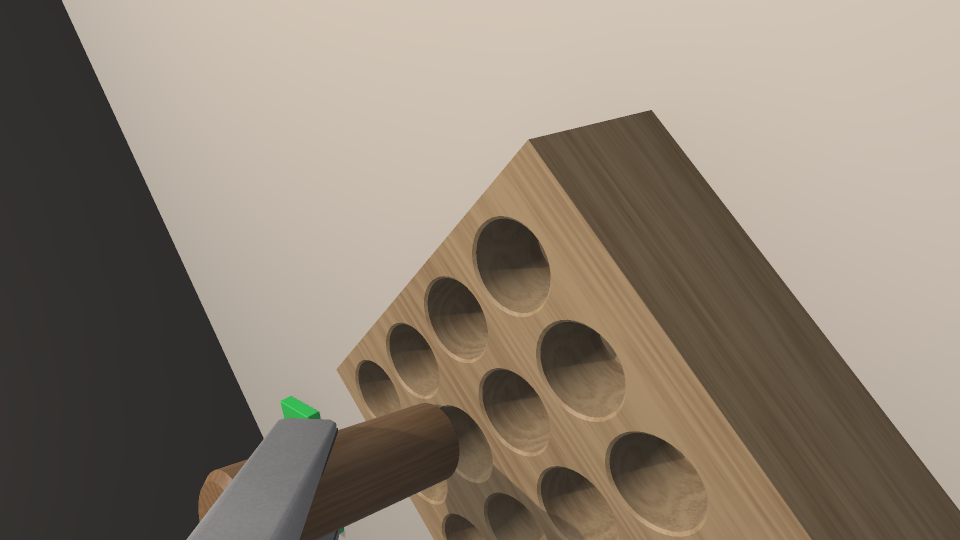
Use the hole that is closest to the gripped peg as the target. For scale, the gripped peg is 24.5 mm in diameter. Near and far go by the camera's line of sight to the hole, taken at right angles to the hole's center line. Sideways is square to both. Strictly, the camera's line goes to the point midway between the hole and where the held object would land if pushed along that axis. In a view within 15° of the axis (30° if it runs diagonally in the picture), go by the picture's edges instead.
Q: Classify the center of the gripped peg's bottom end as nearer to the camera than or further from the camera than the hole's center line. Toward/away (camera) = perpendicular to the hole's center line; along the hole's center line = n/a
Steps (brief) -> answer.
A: Tip at (435, 439), hole at (461, 444)
Gap along the axis ≈ 4.4 mm
Pushed straight in, it lands at (445, 433)
Its miss has a component of 8.2 px further from the camera
Scale that way ≈ 1.7 px/mm
Offset = 8.2 / 1.7 = 4.8 mm
Final answer: further

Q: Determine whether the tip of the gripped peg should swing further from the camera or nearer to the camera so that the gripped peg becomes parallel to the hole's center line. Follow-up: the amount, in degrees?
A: nearer, 10°

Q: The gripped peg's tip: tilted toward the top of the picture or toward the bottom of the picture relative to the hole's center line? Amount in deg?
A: down, 8°

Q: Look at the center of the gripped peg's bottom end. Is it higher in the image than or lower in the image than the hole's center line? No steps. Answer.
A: higher

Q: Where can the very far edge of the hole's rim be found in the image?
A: (444, 455)

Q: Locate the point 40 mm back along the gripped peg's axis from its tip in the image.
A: (328, 482)

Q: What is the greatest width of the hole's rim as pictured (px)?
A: 81 px

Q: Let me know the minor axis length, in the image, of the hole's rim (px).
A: 43 px

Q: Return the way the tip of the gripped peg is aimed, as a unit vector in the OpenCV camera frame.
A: [0.67, -0.08, 0.74]

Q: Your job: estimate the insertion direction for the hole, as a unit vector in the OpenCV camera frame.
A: [0.69, -0.29, 0.66]
